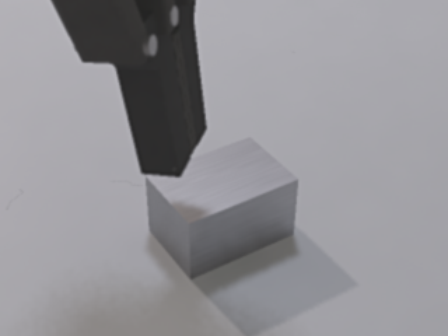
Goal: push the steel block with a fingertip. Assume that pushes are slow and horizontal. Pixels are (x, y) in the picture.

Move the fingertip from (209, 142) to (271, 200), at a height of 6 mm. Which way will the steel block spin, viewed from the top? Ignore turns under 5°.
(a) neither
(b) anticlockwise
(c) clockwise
c
